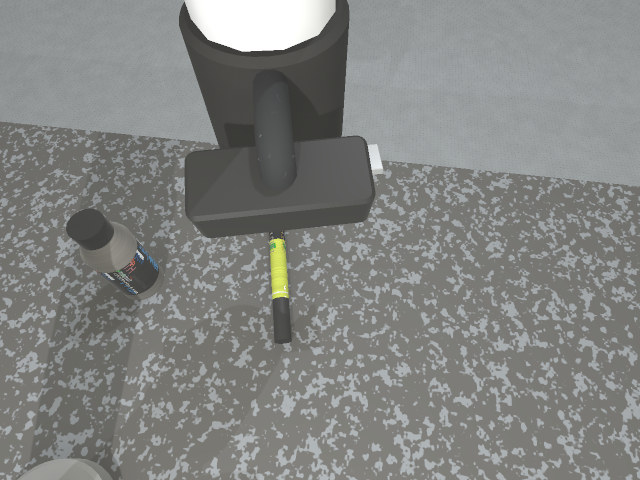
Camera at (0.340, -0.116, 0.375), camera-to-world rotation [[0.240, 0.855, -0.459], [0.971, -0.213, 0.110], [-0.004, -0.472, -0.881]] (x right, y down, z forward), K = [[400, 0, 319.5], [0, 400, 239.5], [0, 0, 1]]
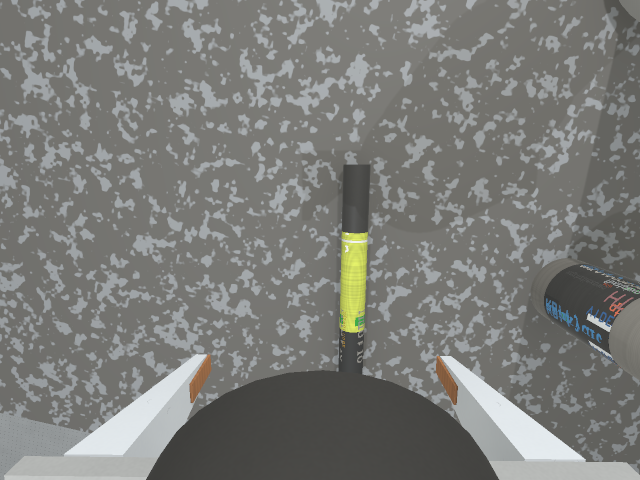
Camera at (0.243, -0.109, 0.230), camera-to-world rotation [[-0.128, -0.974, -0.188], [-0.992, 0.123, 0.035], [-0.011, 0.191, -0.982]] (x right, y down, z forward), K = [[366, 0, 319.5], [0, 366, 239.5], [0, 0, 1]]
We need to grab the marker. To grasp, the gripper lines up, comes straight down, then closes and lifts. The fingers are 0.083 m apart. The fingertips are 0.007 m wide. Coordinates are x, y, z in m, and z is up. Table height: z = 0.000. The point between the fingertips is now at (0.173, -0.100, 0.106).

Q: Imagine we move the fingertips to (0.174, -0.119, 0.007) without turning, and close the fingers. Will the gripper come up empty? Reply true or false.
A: false
